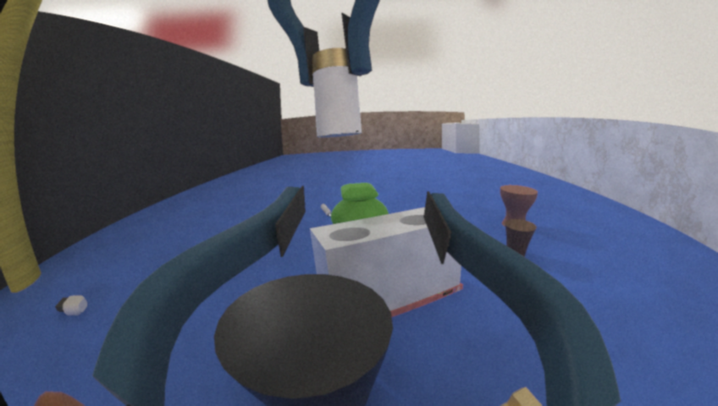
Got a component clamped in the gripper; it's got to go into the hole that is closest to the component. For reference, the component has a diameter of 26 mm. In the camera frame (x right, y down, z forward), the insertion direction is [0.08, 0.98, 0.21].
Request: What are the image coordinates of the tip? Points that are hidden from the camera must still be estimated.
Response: (339, 135)
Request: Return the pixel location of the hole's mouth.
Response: (349, 233)
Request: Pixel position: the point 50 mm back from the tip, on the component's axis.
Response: (333, 55)
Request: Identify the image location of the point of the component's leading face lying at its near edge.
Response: (339, 133)
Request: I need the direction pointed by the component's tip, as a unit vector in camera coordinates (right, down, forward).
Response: [0.08, 0.98, 0.21]
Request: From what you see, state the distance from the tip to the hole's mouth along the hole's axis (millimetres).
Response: 61 mm
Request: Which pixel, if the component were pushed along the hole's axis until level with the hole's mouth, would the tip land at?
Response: (348, 235)
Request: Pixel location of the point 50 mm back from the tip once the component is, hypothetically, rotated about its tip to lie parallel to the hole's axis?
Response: (333, 55)
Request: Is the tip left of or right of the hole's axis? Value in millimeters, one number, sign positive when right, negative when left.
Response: -1
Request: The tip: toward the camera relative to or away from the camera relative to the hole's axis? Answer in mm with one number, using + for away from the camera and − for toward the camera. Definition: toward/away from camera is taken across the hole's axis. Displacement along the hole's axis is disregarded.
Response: -2
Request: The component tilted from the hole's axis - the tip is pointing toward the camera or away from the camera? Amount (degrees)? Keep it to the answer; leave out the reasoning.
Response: 0°
